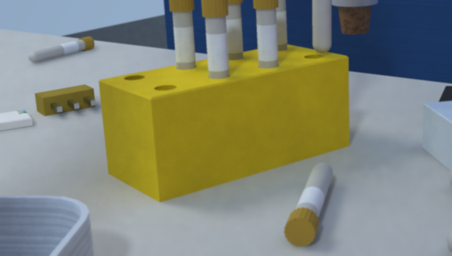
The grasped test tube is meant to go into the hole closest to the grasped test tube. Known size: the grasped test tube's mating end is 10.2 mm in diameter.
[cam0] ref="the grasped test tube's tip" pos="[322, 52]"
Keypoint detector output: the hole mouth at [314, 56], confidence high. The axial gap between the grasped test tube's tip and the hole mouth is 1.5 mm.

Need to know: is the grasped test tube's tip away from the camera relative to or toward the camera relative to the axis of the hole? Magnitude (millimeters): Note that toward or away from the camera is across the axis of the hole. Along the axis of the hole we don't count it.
Can't tell exactly from this view: probably between 0.0 mm and 12.0 mm away. I'd look again from closer, or from another side.
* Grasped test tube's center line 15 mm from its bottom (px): [322, 25]
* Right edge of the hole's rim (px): [324, 56]
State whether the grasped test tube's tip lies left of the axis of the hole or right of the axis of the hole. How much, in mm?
4.3 mm right
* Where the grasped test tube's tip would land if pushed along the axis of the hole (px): [322, 55]
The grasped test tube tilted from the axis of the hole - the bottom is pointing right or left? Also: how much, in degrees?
1° left
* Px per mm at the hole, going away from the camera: 0.4
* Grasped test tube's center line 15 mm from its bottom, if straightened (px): [321, 25]
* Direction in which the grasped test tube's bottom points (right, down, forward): [0.03, 0.97, 0.25]
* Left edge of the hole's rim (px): [304, 56]
